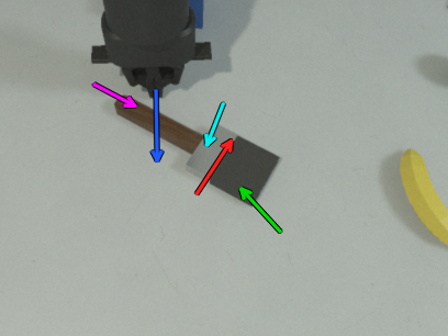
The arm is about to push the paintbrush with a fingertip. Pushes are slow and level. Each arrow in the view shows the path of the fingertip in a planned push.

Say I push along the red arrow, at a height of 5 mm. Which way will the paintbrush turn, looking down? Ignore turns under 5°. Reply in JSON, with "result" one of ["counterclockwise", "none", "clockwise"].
{"result": "counterclockwise"}
